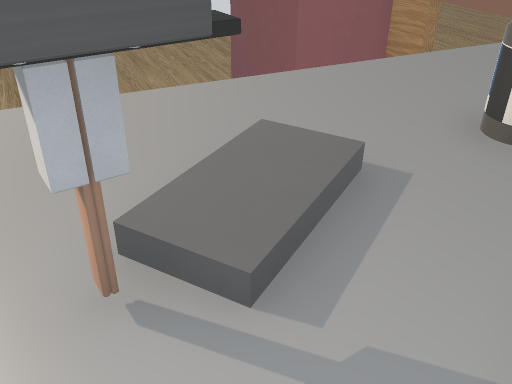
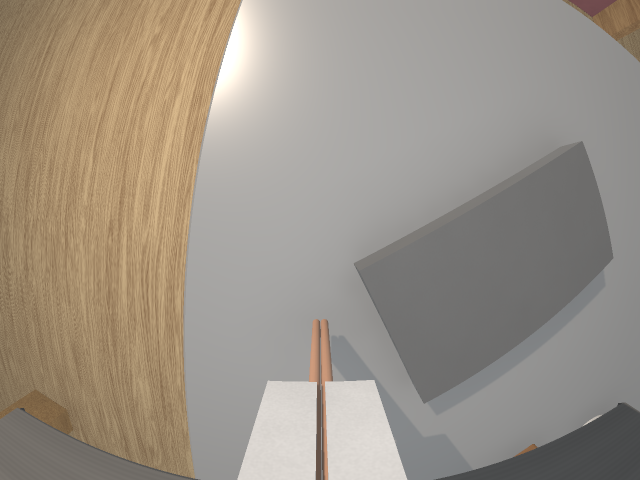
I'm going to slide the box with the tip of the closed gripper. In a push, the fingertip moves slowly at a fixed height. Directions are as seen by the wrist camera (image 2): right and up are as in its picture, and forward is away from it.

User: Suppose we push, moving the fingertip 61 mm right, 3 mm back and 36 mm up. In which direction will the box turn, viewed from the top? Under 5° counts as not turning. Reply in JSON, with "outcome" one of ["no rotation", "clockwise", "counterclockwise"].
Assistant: {"outcome": "clockwise"}
